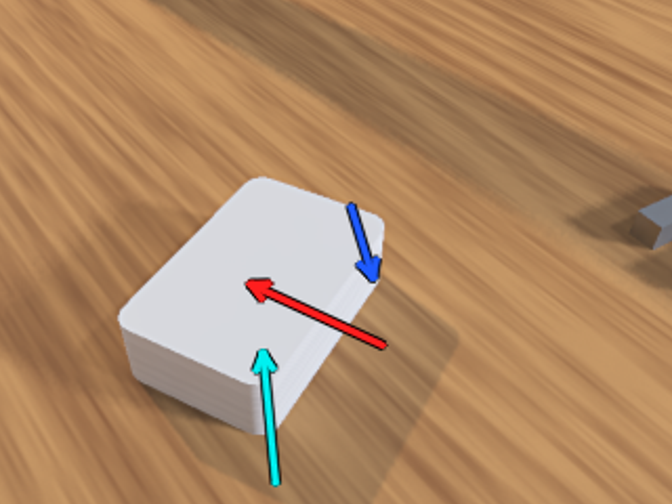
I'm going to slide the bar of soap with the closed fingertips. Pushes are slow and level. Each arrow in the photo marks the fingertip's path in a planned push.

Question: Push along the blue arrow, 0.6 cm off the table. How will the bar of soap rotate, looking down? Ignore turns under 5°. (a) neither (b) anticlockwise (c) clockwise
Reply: c
